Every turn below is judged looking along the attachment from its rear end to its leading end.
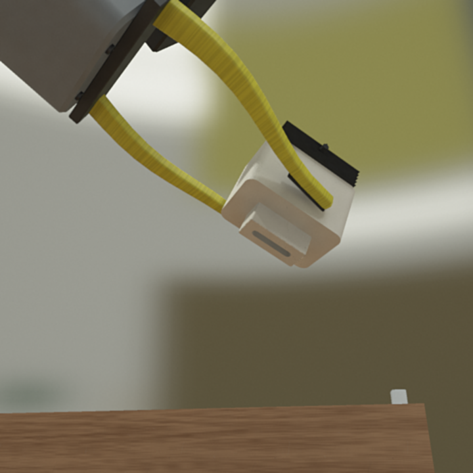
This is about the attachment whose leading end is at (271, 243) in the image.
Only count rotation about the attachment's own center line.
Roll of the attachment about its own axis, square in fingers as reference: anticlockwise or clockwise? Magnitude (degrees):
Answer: 12° clockwise
